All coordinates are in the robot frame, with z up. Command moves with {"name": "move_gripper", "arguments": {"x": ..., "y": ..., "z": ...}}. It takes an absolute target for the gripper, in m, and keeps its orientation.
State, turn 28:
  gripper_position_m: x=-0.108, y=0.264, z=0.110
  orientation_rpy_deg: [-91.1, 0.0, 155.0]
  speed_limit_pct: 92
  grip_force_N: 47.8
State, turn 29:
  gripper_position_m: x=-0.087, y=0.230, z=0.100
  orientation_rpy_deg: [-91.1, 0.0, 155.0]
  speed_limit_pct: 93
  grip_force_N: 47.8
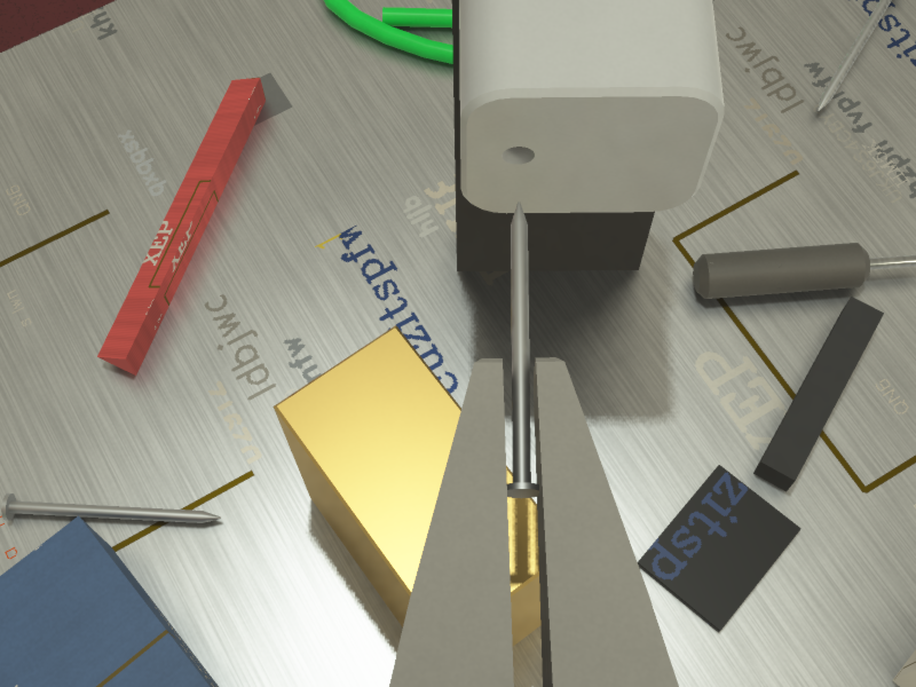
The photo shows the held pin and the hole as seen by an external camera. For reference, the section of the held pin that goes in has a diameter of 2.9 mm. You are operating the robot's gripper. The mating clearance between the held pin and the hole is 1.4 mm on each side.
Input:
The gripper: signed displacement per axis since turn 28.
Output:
x=0.021, y=-0.034, z=-0.010
